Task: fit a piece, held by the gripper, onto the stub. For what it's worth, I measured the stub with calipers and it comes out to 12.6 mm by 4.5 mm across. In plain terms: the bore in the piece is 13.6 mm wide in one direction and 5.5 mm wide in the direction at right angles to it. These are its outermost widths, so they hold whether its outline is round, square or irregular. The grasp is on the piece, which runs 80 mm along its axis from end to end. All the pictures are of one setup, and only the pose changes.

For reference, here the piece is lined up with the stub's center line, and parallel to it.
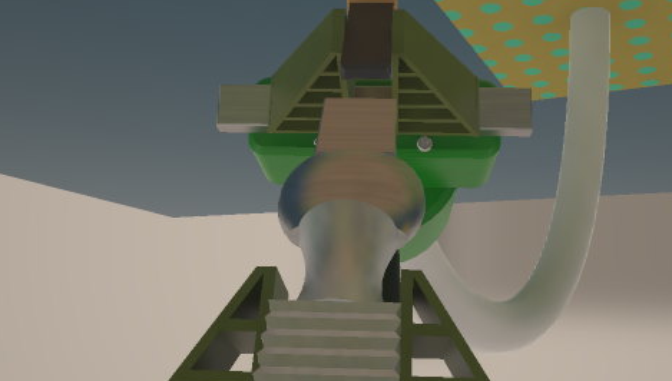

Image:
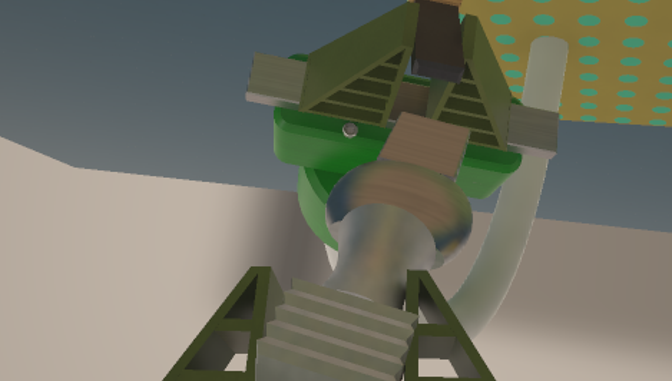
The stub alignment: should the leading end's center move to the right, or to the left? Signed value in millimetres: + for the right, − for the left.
2.0
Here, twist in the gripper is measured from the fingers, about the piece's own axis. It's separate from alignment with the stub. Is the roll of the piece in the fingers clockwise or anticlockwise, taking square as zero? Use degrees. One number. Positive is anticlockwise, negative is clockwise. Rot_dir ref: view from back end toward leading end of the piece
-9
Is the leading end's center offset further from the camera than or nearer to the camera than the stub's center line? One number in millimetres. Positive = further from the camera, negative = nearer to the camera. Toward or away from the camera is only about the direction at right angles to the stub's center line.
4.5

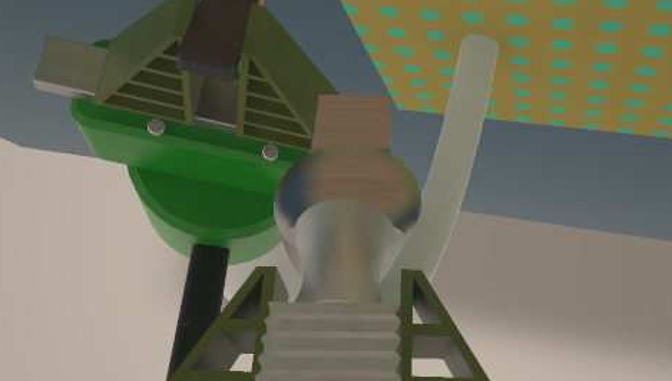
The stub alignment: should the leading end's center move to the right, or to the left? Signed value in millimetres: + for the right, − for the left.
-34.4
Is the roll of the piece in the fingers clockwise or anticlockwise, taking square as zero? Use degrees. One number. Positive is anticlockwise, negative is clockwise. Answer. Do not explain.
0
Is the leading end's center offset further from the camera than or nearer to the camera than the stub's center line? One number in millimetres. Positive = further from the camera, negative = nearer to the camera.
0.2

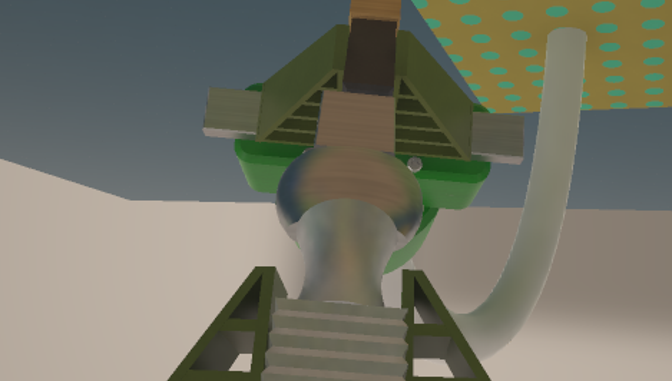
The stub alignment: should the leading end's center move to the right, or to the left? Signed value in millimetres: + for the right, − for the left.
1.9
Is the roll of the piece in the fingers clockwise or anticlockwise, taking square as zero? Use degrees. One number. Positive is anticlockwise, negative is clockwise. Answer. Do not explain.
-6
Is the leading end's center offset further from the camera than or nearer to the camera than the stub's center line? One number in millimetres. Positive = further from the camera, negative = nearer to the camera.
-2.9

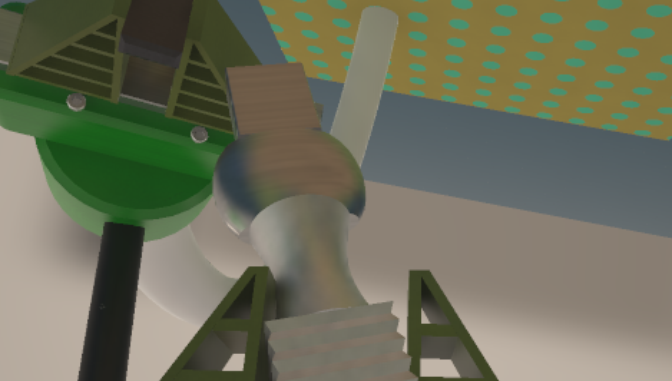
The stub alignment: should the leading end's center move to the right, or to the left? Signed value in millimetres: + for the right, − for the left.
-24.2
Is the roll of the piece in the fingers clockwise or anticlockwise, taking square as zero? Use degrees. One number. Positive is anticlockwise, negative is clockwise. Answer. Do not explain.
-8

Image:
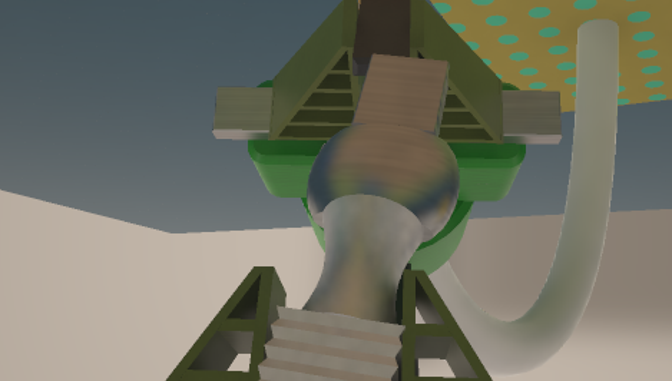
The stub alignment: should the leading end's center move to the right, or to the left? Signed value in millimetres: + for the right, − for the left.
-6.4
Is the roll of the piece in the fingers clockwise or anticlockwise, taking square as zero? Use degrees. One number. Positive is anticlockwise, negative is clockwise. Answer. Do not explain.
1
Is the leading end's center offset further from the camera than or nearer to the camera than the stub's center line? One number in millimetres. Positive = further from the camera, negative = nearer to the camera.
-0.7

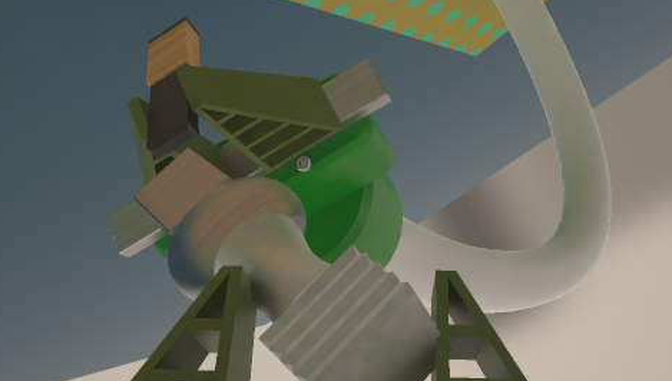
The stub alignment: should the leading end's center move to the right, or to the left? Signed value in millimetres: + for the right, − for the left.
0.0
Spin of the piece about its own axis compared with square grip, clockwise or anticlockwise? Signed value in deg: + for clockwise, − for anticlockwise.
-30
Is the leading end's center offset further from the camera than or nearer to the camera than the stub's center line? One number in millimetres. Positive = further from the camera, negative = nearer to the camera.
0.0

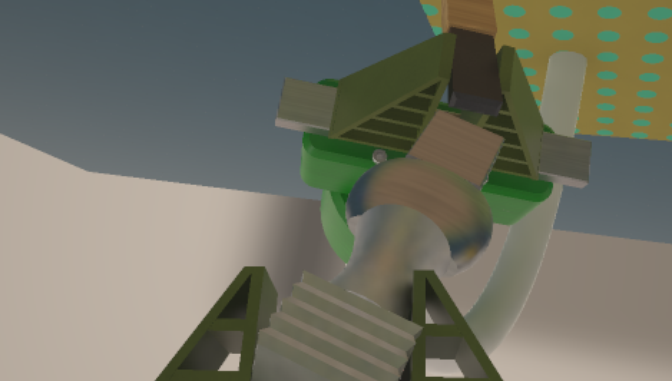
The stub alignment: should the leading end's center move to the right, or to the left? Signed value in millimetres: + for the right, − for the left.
2.9
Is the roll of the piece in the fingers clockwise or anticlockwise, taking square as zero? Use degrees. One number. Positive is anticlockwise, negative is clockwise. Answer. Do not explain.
-15
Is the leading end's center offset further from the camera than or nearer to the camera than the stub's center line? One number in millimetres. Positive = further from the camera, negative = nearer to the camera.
-0.9
